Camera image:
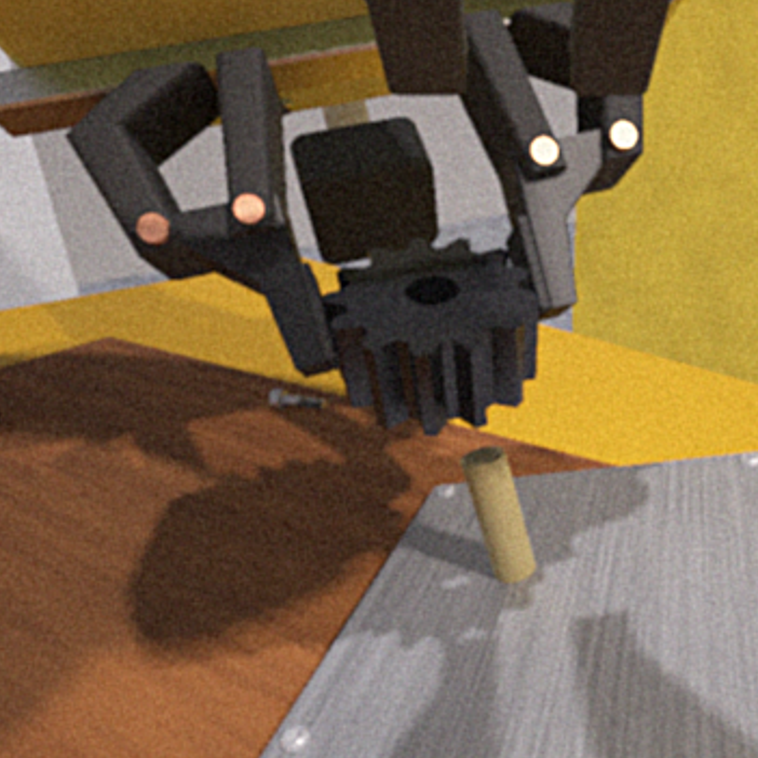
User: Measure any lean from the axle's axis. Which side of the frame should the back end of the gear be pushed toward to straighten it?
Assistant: Left
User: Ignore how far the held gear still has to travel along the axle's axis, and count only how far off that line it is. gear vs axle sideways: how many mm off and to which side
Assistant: 3.1 mm, left
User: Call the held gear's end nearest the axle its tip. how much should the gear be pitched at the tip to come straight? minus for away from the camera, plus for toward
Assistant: +23.3°
